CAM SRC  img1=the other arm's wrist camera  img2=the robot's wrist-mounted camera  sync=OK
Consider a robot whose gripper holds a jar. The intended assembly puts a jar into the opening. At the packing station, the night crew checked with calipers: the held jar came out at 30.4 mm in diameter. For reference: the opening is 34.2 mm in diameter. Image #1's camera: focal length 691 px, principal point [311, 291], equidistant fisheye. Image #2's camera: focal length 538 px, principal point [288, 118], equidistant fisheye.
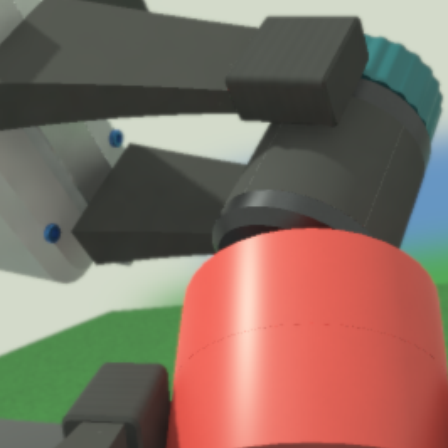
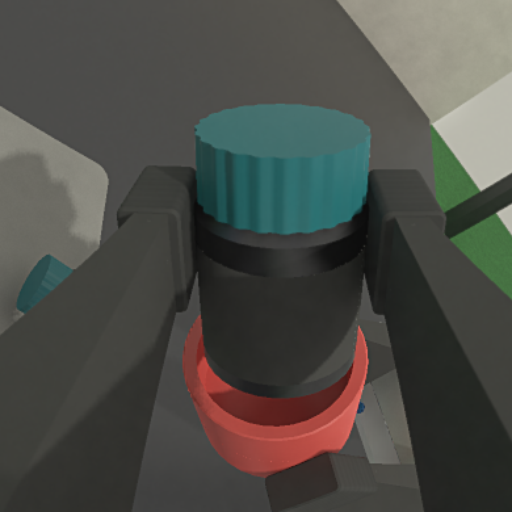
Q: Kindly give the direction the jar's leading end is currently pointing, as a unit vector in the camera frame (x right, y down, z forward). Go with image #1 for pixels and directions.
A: [-0.34, 0.81, -0.48]
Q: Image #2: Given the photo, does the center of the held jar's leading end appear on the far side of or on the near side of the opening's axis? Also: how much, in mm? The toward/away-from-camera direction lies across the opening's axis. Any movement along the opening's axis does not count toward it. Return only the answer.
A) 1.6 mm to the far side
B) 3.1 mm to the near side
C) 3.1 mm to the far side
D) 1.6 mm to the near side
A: B
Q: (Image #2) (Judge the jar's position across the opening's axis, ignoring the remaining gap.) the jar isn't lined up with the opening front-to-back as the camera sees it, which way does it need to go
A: back, away from the camera
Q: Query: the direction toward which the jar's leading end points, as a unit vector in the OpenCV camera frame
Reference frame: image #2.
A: [-0.02, 0.96, 0.29]
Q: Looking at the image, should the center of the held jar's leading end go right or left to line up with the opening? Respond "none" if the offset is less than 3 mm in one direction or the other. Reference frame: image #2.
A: none
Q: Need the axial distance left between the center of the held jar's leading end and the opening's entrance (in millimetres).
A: 6.8 mm
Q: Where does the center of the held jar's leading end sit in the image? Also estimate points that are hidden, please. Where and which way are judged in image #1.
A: [291, 277]
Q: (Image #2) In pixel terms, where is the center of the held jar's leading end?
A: [279, 352]
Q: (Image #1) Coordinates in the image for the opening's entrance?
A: [311, 312]
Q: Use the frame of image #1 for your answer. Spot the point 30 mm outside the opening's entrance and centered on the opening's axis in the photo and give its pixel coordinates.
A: [311, 181]
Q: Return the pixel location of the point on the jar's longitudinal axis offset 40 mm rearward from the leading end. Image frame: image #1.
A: [363, 115]
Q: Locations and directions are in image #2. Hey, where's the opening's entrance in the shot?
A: [274, 354]
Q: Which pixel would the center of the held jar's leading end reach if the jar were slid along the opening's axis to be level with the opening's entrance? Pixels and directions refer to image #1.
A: [290, 310]
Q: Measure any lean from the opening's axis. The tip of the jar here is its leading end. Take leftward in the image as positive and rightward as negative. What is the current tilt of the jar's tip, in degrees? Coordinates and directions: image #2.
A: 2°
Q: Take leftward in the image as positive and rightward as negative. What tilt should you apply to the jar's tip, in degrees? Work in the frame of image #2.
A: -2°
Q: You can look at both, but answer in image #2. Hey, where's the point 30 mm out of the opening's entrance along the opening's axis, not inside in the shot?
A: [270, 274]
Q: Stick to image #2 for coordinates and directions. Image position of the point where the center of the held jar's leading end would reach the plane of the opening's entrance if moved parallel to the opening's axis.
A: [280, 366]
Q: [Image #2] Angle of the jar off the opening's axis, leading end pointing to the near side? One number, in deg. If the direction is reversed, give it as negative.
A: 20
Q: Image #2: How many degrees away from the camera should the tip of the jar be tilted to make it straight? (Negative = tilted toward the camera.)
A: 20°
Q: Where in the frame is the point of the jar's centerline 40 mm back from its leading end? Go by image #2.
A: [281, 171]
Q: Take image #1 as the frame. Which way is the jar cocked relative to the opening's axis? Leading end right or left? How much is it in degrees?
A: Left, 19°
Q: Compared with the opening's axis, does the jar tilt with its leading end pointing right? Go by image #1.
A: No
